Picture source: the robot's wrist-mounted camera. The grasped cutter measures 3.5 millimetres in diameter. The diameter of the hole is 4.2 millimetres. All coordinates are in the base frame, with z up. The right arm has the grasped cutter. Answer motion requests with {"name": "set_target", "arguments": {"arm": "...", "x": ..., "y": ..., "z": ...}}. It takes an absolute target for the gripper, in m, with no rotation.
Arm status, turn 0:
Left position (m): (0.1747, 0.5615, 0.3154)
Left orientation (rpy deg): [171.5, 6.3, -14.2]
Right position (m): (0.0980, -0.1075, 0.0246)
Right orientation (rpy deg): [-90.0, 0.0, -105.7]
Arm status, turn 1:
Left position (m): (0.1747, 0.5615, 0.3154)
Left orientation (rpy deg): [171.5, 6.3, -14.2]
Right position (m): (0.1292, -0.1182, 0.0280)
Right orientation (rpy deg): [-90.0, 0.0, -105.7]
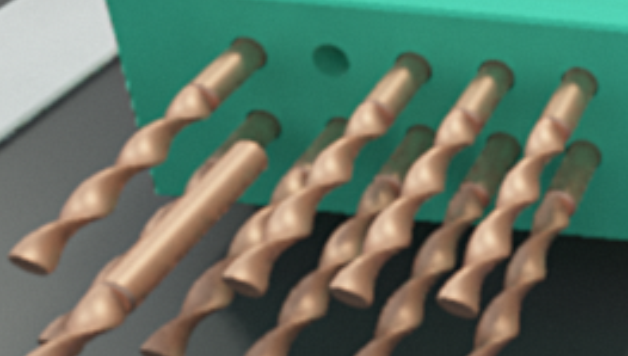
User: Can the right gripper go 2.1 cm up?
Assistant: {"name": "set_target", "arguments": {"arm": "right", "x": 0.1292, "y": -0.1182, "z": 0.0490}}

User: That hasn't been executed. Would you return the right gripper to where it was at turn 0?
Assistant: {"name": "set_target", "arguments": {"arm": "right", "x": 0.0980, "y": -0.1075, "z": 0.0246}}
